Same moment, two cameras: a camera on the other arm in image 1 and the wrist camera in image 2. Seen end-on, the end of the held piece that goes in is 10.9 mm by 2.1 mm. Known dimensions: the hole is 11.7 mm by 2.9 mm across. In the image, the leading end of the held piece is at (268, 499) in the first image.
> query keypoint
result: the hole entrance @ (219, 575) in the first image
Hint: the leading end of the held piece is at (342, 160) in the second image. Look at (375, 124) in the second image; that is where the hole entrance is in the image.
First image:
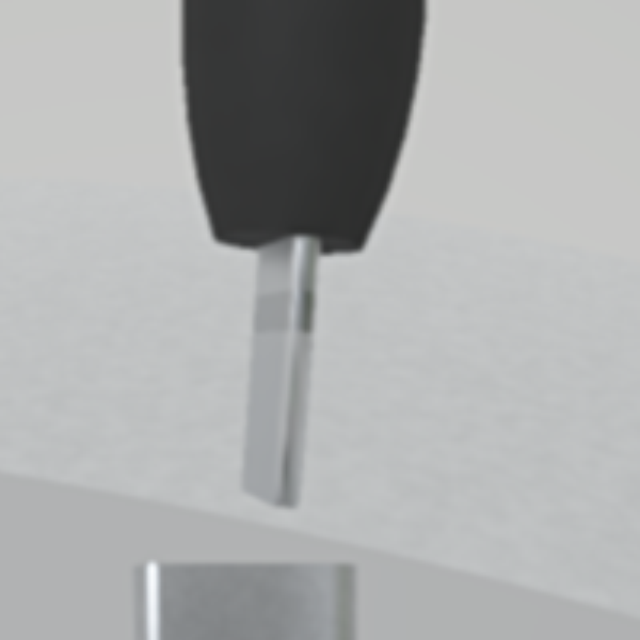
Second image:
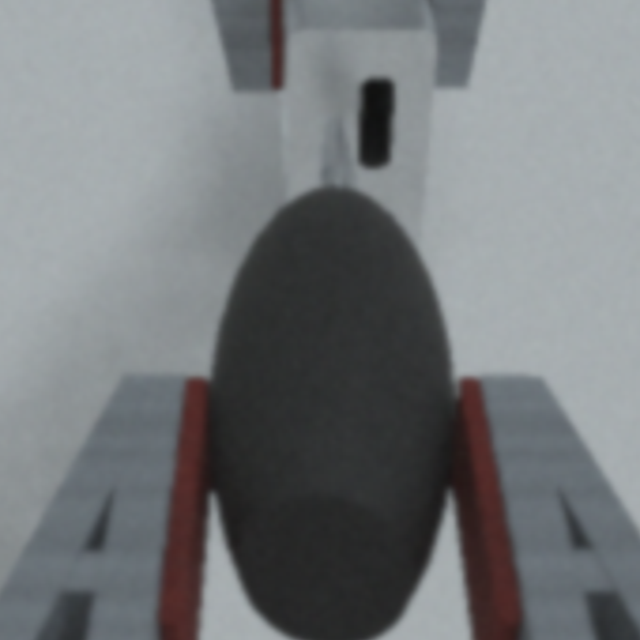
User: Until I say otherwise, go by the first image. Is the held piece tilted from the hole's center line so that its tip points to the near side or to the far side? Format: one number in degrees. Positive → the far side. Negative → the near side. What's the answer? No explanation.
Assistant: 15

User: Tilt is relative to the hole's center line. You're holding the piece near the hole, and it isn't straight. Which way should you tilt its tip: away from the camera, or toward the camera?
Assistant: toward
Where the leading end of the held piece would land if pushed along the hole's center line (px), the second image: (339, 124)
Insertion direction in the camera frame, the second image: [-0.02, -0.80, 0.60]
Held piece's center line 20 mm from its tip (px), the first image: (287, 244)

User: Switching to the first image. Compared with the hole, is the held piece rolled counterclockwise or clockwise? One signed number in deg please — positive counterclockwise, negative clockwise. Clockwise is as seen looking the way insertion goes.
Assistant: 13
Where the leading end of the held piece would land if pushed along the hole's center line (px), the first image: (269, 575)
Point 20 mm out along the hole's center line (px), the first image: (215, 328)
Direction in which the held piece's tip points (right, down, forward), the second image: [0.06, -0.62, 0.78]

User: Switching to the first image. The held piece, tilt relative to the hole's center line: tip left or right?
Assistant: Left

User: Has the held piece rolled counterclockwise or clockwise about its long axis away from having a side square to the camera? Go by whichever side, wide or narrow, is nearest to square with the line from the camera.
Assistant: Counterclockwise

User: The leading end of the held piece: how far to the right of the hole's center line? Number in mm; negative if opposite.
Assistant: 4

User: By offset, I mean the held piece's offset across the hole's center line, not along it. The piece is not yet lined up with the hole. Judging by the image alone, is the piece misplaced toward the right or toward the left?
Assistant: Toward the right

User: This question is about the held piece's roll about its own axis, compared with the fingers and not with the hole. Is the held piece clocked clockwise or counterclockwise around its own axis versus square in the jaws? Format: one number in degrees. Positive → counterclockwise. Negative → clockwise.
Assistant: 13
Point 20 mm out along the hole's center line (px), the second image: (392, 251)
